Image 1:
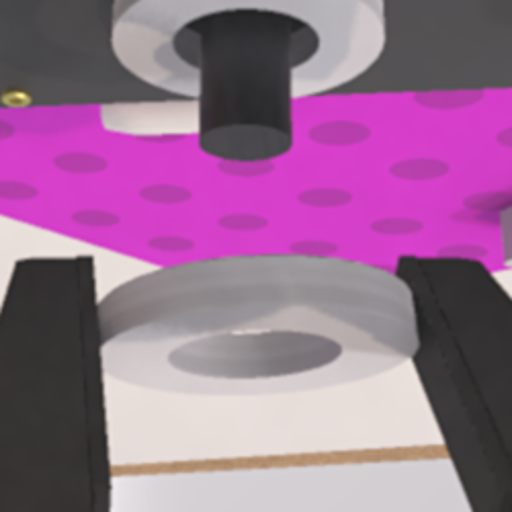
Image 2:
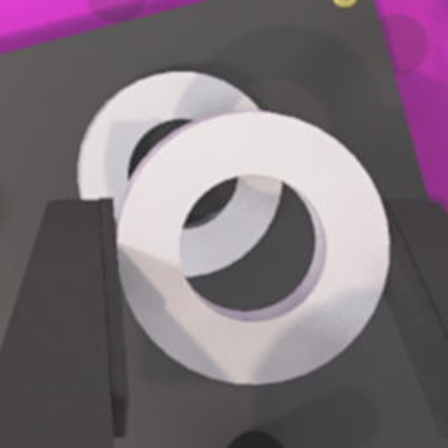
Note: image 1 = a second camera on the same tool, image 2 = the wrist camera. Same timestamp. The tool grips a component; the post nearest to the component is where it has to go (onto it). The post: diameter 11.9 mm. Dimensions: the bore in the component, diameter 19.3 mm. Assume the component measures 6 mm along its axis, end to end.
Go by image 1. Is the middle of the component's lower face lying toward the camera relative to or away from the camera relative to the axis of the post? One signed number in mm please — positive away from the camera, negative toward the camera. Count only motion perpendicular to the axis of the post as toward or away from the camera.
-7.0

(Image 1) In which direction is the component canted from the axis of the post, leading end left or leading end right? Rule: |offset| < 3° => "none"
left

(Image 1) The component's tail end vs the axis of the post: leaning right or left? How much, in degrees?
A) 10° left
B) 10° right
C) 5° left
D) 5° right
D

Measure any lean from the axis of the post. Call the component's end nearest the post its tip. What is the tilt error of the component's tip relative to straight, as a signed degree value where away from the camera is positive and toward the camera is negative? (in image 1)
+2°

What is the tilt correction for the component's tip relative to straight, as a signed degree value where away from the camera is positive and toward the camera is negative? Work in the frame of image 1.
-2°
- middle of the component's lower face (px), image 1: (249, 308)
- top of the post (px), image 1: (245, 143)
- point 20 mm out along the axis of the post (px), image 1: (244, 296)
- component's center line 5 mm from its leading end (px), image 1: (253, 351)
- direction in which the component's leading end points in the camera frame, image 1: [0.00, -0.88, 0.47]
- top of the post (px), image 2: (201, 178)
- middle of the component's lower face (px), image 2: (244, 240)
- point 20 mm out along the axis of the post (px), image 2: (233, 187)
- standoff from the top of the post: 23.4 mm
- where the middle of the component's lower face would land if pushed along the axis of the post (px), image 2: (205, 222)
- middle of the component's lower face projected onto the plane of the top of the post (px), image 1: (250, 121)

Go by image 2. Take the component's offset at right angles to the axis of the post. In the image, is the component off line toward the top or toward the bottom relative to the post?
Toward the bottom
